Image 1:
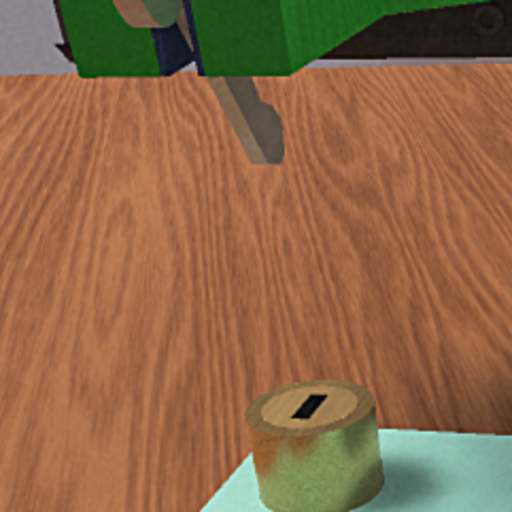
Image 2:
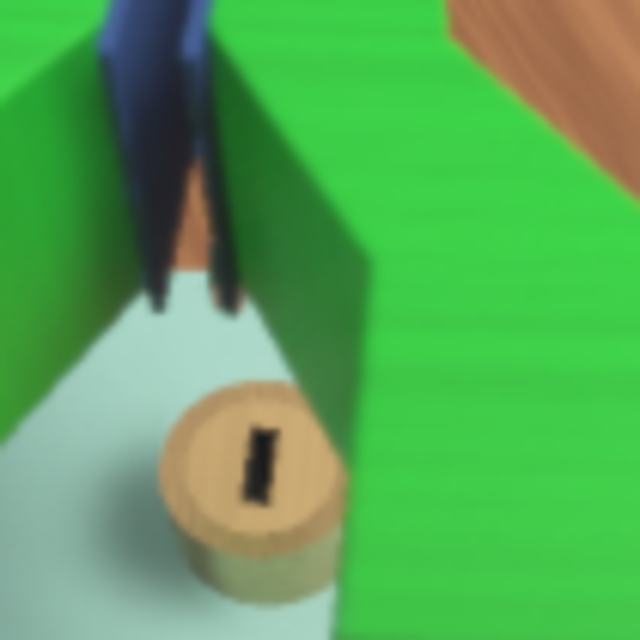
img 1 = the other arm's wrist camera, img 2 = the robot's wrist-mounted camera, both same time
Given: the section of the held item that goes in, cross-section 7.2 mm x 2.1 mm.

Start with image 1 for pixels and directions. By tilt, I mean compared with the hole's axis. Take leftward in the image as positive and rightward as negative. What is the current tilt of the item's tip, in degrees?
-14°

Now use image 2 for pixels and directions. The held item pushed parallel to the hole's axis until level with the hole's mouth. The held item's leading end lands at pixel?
(264, 494)

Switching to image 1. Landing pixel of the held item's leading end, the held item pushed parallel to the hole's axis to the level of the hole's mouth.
(312, 397)

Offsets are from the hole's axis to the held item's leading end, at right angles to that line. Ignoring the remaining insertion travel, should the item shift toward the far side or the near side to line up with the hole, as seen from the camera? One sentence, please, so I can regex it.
It should shift toward the near side.

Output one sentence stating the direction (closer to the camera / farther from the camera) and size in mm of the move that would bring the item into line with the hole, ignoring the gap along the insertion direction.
Move it 2.8 mm closer to the camera.

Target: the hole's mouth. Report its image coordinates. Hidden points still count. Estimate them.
(309, 406)

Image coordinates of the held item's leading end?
(275, 158)

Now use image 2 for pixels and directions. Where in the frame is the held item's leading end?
(230, 304)

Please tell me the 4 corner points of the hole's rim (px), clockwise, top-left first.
(249, 426), (279, 428), (270, 506), (239, 504)

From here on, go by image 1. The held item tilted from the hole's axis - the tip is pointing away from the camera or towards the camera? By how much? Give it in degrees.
Away, 30°

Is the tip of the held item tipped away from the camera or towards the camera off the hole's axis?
Away

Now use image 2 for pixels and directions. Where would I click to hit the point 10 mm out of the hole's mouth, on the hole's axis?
(250, 415)

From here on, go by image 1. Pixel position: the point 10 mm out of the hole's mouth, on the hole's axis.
(299, 338)

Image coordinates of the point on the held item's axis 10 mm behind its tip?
(245, 98)

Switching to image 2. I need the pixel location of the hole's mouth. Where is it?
(259, 466)

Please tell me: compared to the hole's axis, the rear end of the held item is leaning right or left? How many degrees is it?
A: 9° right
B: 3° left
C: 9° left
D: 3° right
A

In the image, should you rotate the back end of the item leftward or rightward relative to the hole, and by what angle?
Leftward, 9°
